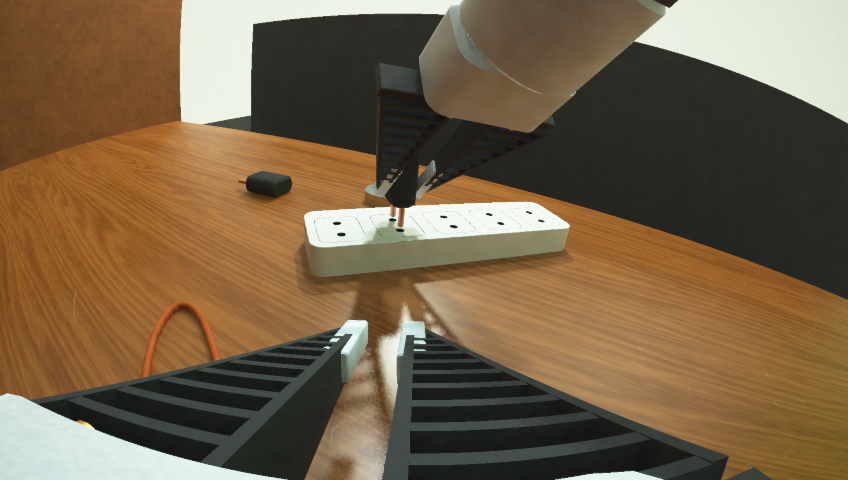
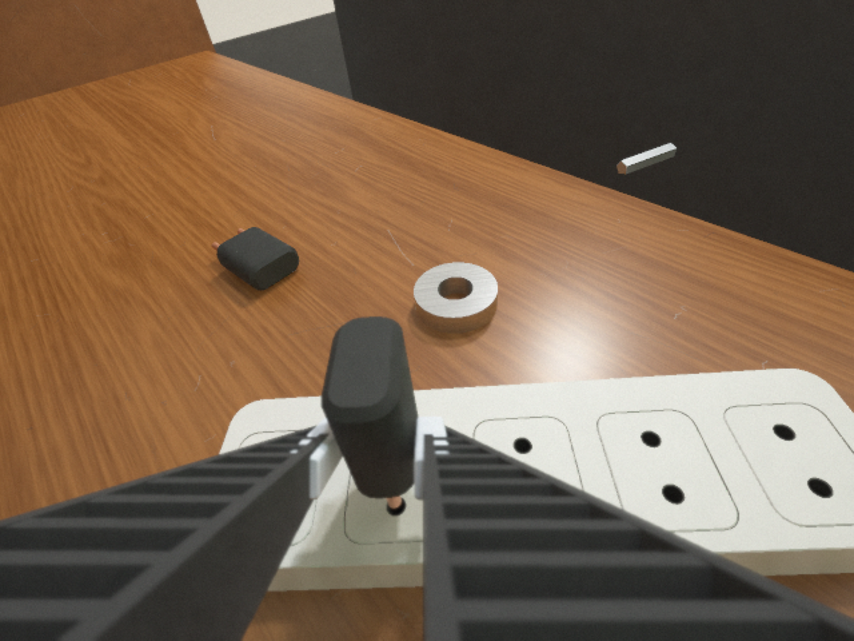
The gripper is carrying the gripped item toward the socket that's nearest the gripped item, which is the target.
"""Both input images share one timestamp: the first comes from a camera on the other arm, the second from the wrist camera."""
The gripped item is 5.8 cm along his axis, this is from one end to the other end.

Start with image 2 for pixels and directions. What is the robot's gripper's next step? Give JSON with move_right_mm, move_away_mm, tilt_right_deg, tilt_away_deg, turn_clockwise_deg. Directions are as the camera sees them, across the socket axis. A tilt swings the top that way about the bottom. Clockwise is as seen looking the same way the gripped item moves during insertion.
{"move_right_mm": 0.0, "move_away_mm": 0.0, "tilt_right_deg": 0, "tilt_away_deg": 0, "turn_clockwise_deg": 0}
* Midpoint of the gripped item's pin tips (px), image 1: [396, 221]
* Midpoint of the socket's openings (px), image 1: [396, 224]
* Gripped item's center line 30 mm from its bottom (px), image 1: [399, 182]
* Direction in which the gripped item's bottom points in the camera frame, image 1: [-0.10, 0.90, 0.43]
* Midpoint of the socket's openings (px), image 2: [397, 477]
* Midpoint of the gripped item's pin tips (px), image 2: [396, 473]
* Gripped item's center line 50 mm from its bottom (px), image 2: [368, 378]
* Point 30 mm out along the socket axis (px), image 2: [382, 429]
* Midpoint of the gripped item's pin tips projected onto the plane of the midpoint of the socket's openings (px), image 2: [397, 477]
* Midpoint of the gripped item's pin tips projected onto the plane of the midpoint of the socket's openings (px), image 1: [396, 224]
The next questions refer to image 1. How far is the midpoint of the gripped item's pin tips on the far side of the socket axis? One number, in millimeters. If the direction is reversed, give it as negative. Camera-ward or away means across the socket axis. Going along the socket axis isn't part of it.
0
